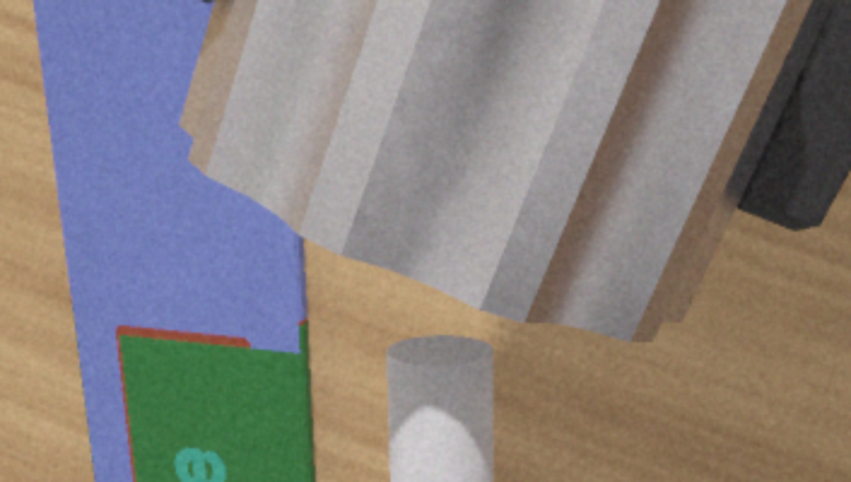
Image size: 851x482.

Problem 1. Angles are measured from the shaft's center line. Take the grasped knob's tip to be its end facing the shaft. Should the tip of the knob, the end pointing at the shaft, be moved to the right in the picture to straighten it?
Yes

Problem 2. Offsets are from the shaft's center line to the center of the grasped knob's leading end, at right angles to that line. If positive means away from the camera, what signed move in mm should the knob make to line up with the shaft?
-4.7 mm

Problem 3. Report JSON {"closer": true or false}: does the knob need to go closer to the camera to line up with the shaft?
{"closer": true}
